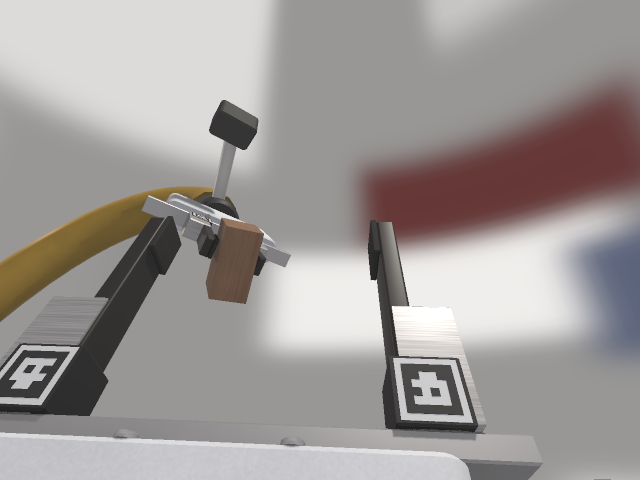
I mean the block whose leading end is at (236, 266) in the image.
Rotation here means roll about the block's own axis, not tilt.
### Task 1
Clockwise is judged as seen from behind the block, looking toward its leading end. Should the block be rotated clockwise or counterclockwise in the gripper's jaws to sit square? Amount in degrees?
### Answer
counterclockwise, 11°

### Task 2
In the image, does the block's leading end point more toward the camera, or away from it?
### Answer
toward
